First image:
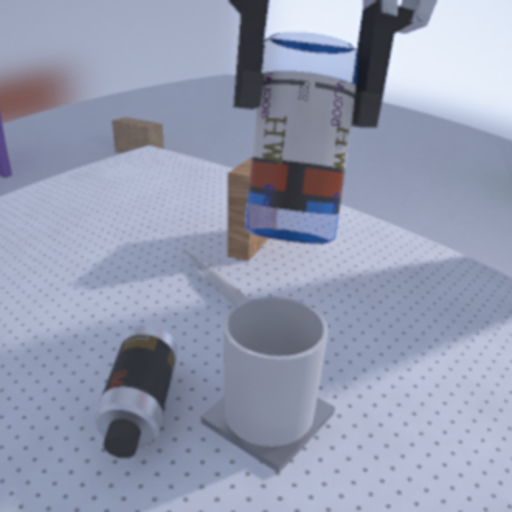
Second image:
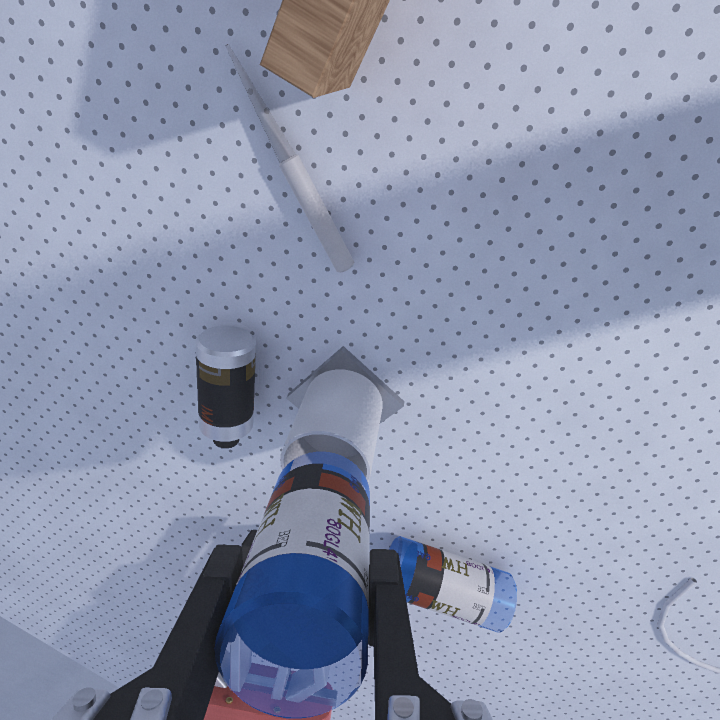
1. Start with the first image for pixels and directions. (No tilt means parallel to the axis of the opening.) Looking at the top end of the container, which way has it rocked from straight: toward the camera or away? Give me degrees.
Away from the camera, 18°
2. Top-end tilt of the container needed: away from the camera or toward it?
The top end needs tilting 18° toward the camera.
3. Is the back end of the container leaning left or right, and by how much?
Right, 3°
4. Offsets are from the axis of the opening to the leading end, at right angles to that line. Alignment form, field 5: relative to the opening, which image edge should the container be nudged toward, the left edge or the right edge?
Left edge
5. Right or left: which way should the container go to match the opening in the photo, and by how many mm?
Left, 3.6 mm
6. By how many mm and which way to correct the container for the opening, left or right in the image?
3.6 mm left
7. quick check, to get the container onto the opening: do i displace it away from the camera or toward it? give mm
toward the camera, 20.8 mm
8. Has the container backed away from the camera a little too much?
Yes
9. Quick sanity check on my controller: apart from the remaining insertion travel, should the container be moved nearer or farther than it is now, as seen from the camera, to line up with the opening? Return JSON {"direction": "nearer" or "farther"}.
{"direction": "nearer"}
